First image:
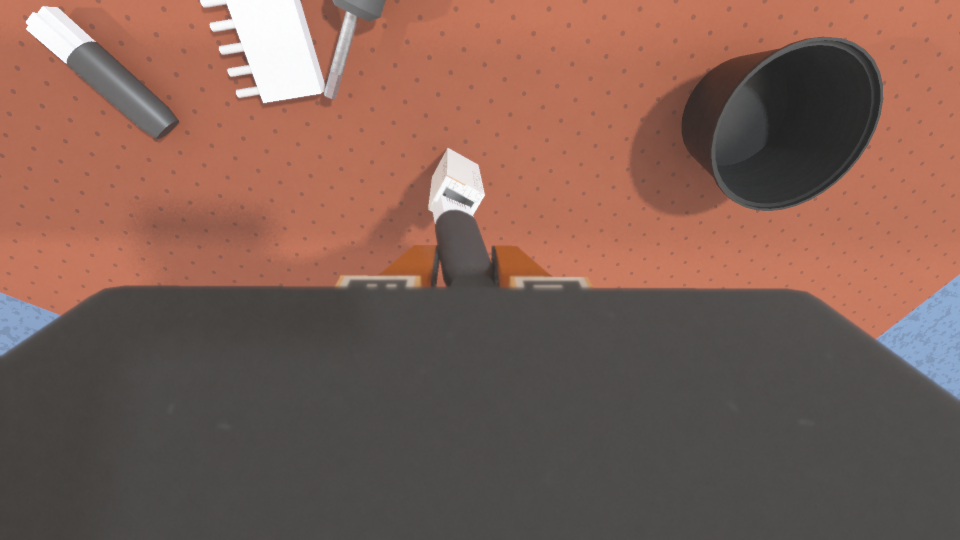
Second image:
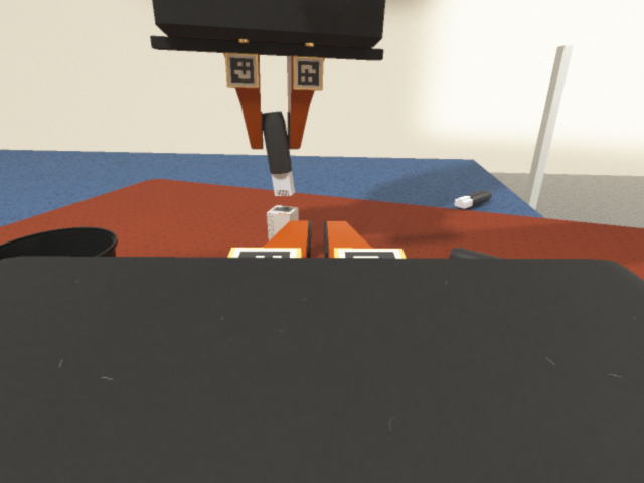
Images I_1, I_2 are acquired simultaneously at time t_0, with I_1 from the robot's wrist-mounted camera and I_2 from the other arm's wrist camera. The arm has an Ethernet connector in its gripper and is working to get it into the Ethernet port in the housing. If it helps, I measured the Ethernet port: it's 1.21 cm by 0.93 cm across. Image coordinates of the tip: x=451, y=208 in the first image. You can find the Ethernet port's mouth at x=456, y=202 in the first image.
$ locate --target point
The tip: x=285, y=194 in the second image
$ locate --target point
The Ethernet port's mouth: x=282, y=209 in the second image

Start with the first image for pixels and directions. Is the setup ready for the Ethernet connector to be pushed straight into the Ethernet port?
Not yet. Swing the Ethernet connector's back end 6 deg left and 3 deg closer to the camera, pivoting on its tip. Turn it 3 deg clockwise, as seen from its back end. Shift the Ethernet connector 1.9 mm right and 1.6 mm farther from the camera. Then push it straight in.
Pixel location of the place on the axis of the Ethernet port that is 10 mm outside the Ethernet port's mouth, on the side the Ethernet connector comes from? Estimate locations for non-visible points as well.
x=456, y=212
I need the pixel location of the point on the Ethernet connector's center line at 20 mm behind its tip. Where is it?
x=458, y=233
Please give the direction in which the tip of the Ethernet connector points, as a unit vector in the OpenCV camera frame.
[-0.16, -0.52, 0.84]
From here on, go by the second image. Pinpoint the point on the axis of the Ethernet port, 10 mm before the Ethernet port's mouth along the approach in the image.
x=281, y=195
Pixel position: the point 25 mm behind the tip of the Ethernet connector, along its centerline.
x=278, y=156
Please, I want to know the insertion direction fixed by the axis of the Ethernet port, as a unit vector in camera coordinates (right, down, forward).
[0.00, 0.92, 0.40]
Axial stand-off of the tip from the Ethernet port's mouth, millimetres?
10.7 mm
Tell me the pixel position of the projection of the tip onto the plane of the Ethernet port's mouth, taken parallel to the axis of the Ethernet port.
x=285, y=210
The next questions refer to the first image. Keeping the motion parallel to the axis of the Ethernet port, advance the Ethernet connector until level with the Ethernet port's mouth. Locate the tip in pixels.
x=451, y=198
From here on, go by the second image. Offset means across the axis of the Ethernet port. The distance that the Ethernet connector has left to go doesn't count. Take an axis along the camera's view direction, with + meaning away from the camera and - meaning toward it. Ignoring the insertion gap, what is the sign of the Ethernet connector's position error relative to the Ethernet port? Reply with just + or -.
-
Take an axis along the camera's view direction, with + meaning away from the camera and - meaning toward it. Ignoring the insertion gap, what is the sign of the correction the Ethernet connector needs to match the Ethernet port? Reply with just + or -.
+
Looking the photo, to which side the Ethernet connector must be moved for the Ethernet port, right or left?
Left
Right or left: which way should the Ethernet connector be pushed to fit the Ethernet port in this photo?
It should be pushed to the left.
